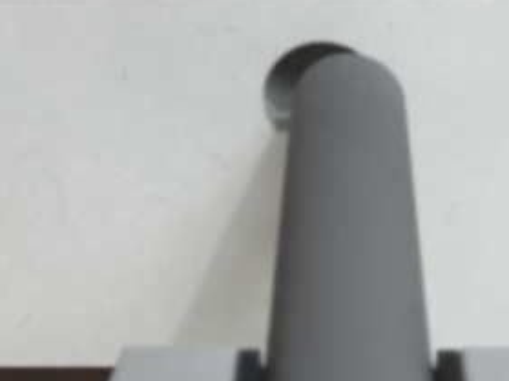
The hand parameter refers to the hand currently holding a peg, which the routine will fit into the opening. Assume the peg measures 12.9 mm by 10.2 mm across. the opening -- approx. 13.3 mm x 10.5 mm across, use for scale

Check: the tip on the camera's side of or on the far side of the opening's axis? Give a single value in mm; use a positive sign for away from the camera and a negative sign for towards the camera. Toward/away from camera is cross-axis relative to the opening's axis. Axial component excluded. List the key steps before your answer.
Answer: Tip at [348, 107], opening at [321, 99]
Gap along the axis ≈ 0.2 mm
Pushed straight in, it lands at [348, 106]
Its miss has a component of 6.7 px away from the camera
Scale that way ≈ 8.32 px/mm
Offset = 6.7 / 8.32 = 0.8 mm
Answer: 0.8
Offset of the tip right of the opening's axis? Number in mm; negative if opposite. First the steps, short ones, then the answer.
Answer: Tip at [348, 107], opening at [321, 99]
Gap along the axis ≈ 0.2 mm
Pushed straight in, it lands at [348, 106]
Its miss has a component of 27.0 px right
Scale that way ≈ 8.88 px/mm
Offset = 27.0 / 8.88 = 3.0 mm
Answer: 3.0
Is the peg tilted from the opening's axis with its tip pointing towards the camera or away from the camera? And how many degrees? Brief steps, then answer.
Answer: Tip at [348, 107]
50 mm back along its center line: [348, 336]
If it were straight, that would be at [345, 327]
The difference has a component of 8.7 px away from the camera
At about 10.96 px/mm, that's 8.7 / 10.96 = 0.8 mm
Its back end leans asin(0.8 / 50) = 1° that way, so its tip points towards the camera
Answer: 1° towards
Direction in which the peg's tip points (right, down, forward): [0.00, -0.38, 0.92]
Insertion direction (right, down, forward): [0.00, -0.37, 0.93]
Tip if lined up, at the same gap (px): [321, 99]
